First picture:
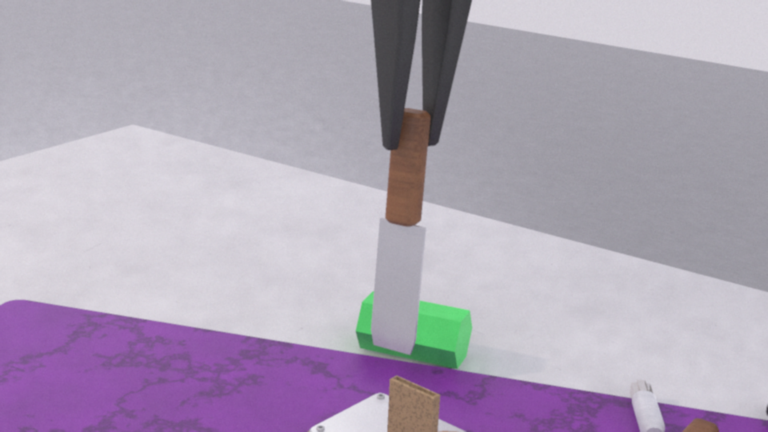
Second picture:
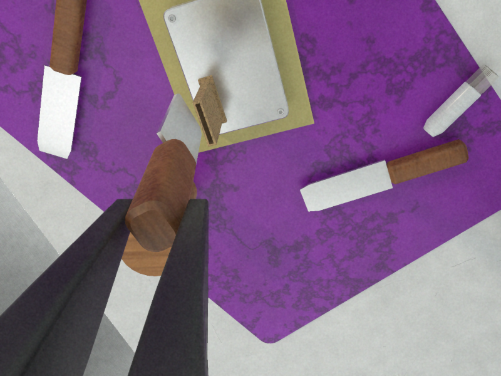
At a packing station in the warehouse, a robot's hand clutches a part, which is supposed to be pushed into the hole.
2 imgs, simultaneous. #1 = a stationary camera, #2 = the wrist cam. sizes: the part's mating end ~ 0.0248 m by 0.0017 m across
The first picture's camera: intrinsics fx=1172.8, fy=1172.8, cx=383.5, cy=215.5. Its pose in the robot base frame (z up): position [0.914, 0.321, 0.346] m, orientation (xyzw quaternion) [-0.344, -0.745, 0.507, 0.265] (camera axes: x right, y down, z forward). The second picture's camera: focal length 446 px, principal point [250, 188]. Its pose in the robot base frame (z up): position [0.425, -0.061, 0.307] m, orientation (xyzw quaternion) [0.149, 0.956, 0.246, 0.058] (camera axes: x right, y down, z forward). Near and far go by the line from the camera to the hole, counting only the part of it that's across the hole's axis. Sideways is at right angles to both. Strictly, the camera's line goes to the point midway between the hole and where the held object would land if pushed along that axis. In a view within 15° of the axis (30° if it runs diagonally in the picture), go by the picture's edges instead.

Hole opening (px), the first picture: [414, 386]
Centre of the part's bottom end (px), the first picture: [392, 349]
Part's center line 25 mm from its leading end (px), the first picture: [396, 302]
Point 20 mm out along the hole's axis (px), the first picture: [417, 350]
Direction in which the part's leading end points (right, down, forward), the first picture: [-0.08, 0.96, 0.26]
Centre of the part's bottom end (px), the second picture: [189, 110]
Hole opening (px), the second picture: [204, 124]
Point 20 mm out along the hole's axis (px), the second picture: [200, 137]
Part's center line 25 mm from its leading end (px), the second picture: [185, 125]
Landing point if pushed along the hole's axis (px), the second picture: [193, 101]
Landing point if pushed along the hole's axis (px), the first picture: [390, 377]

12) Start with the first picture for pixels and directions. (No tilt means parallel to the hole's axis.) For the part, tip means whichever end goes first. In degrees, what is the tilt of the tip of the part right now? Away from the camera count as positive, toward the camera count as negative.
-5°

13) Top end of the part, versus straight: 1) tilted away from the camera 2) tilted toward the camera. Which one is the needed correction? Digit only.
2

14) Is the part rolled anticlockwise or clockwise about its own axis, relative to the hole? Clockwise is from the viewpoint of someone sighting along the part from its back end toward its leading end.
Anticlockwise

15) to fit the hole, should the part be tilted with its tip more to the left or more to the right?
right

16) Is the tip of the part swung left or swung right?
It's swung left.

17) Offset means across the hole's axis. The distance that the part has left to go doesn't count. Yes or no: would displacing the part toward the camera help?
Yes

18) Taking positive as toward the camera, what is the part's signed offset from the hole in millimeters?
-7.9 mm

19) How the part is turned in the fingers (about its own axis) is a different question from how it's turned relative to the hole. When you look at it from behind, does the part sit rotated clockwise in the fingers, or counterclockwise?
counterclockwise

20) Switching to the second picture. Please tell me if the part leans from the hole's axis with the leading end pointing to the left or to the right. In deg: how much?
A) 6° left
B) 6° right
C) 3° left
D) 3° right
C

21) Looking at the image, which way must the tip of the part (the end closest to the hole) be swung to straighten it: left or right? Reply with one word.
right
